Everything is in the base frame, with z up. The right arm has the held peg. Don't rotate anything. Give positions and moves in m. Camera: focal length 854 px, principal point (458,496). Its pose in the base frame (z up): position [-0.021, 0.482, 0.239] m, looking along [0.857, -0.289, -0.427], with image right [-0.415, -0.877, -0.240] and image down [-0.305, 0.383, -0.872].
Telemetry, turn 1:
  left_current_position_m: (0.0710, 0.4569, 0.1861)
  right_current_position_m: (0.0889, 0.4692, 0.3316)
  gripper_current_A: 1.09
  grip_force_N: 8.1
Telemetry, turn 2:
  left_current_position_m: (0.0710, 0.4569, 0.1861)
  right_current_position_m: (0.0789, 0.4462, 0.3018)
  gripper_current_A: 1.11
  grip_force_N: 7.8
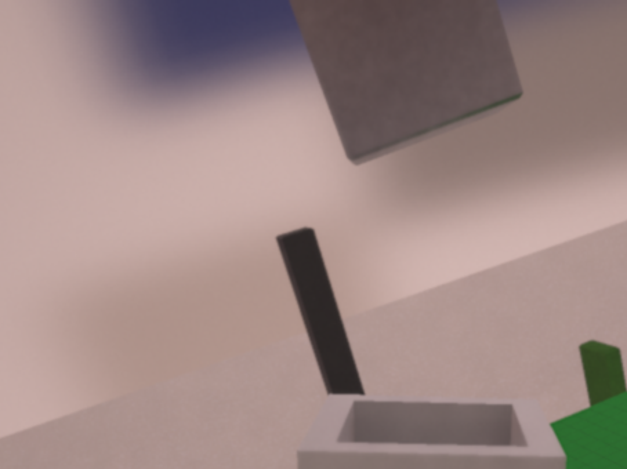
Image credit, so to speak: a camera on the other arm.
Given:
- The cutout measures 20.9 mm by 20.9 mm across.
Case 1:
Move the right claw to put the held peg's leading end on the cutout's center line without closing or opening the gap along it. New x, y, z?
(0.0785, 0.4455, 0.3016)
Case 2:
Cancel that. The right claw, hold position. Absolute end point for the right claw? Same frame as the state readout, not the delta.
(0.0789, 0.4462, 0.3018)
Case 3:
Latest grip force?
7.8 N
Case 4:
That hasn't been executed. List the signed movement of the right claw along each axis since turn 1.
(-0.0100, -0.0230, -0.0298)
